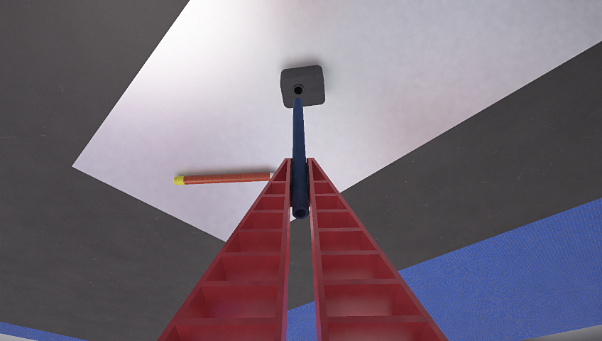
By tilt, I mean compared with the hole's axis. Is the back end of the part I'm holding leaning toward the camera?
Yes.
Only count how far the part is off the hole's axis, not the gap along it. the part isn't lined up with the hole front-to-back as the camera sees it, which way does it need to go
back, away from the camera
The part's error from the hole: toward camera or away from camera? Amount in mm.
Toward camera, 5 mm.
